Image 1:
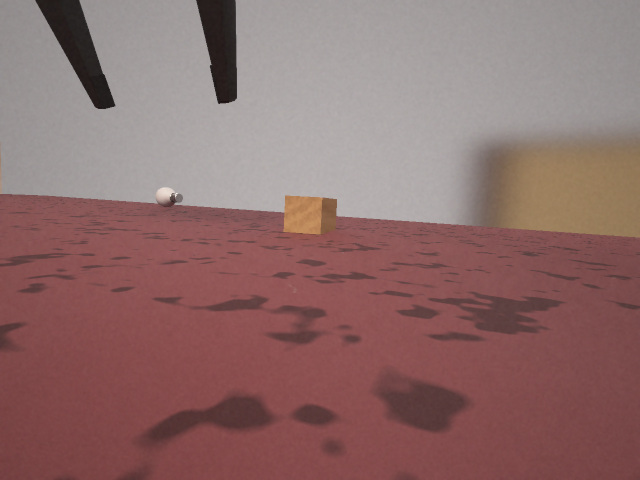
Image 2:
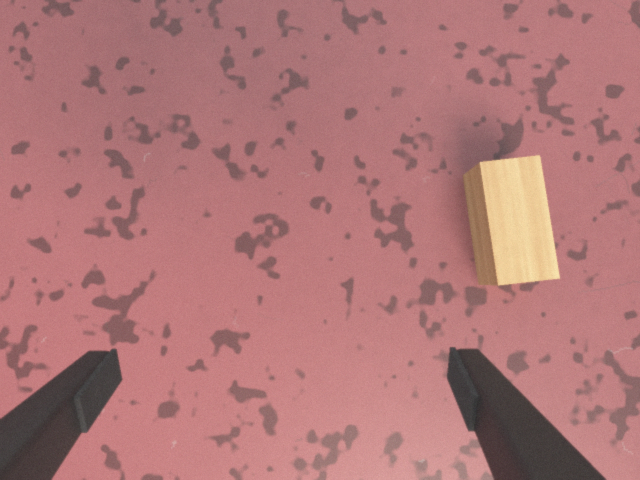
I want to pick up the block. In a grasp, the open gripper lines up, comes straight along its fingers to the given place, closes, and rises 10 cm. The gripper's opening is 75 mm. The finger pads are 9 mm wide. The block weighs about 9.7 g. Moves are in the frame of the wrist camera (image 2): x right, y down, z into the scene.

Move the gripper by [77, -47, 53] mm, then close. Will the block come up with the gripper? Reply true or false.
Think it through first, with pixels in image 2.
Open fingertips: [410, 185] and [630, 182]
Their height above the table: 15 mm
Way in: clear.
The fingers overlap it by 7 mm from their tips.
Width at the pads: 19 mm
Once gripped, the pads press on it head-on.
Weight: about 9.7 g
Center of mass: [507, 223]
The pads can hold that.
Answer: true

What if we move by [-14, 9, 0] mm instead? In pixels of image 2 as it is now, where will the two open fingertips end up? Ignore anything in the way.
[57, 403] and [384, 401]

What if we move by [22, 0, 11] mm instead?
[226, 351] and [522, 350]

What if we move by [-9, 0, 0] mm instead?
[80, 364] and [407, 362]
